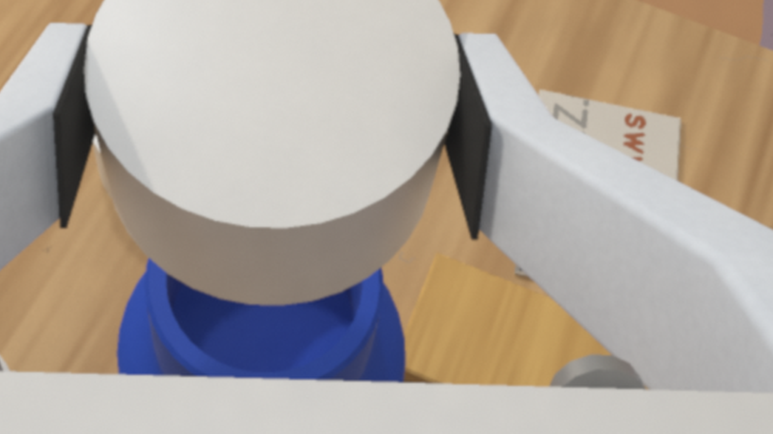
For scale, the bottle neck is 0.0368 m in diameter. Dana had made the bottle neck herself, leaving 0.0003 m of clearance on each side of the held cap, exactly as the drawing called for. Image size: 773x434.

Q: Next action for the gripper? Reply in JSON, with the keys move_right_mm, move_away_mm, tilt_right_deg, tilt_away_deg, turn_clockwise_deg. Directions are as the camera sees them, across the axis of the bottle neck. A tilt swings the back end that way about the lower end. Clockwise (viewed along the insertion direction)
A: {"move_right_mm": 0.0, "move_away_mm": 0.2, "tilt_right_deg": 1, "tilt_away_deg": 1, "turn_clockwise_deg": 0}
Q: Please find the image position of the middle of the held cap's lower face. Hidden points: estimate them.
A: (269, 151)
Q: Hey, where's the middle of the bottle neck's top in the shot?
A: (264, 277)
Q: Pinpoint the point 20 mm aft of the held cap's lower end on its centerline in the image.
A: (271, 64)
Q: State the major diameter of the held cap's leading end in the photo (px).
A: 326 px
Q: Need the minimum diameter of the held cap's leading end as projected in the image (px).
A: 285 px
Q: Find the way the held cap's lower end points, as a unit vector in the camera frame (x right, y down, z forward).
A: [0.01, 0.52, 0.85]
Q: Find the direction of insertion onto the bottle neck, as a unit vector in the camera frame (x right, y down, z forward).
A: [0.00, 0.54, 0.84]
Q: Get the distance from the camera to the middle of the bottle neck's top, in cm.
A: 17.7 cm
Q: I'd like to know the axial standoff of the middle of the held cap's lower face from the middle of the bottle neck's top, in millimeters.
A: 38.3 mm
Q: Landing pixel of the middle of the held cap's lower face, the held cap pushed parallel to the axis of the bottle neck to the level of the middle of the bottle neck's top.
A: (264, 278)
